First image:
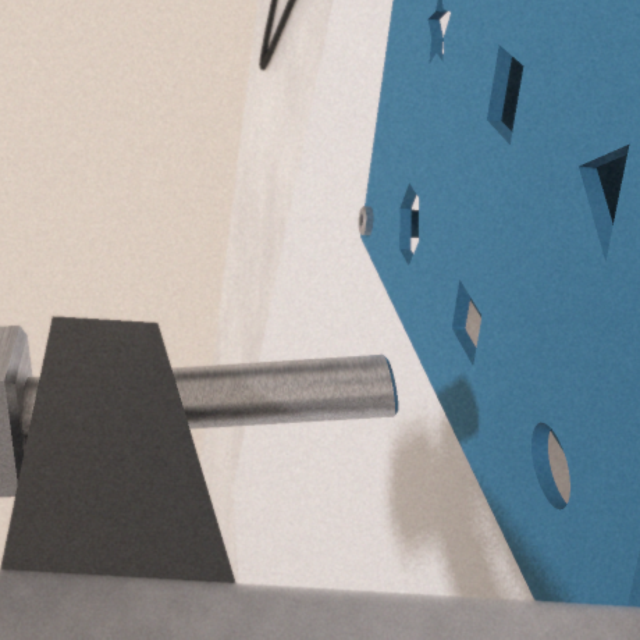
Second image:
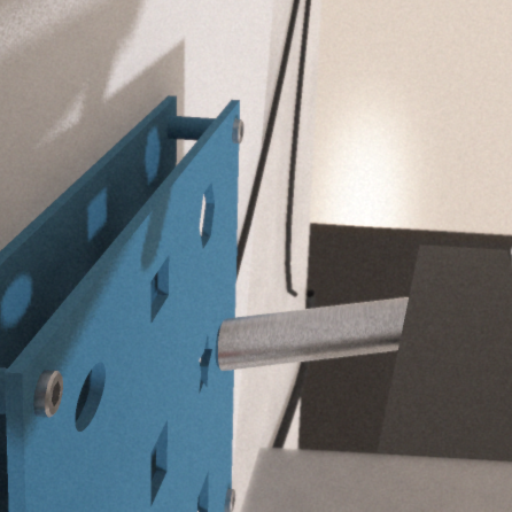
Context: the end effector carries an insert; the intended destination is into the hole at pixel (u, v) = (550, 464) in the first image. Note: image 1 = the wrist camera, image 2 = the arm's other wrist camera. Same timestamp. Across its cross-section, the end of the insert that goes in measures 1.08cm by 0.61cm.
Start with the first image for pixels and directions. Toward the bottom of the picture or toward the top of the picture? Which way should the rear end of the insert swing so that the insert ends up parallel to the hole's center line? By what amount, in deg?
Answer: up, 7 degrees

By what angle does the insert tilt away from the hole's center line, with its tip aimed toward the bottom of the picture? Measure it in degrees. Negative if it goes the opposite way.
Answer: -7

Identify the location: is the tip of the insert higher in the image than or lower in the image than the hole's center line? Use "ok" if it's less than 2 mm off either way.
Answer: higher

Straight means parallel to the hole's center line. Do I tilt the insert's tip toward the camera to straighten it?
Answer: No.

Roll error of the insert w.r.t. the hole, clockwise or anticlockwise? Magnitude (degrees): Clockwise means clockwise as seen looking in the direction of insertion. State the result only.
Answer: anticlockwise, 2 degrees

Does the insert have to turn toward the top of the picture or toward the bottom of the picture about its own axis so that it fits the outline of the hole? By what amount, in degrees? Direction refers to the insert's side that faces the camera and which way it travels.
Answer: down, 2 degrees

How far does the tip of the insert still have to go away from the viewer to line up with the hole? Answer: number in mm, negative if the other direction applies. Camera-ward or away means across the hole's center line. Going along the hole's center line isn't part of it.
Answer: -13.7

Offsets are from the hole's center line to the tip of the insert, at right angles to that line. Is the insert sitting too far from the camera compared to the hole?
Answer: Yes

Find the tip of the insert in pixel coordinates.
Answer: [391, 384]

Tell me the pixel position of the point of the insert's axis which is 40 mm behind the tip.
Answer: [60, 405]

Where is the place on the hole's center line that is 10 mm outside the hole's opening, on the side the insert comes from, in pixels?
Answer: [458, 459]

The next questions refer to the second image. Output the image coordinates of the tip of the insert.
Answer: [221, 344]

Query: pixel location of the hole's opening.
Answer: [90, 396]

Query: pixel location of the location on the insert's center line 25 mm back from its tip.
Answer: [391, 324]

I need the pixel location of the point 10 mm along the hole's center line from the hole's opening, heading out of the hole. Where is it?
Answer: [166, 400]

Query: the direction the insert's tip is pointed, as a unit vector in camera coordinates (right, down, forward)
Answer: [-0.99, 0.11, -0.03]

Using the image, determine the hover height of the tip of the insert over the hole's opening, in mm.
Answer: 13.8 mm

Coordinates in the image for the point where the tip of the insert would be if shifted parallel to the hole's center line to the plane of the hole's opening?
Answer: [127, 338]

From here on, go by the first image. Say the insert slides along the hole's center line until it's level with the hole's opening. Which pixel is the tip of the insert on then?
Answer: [506, 391]
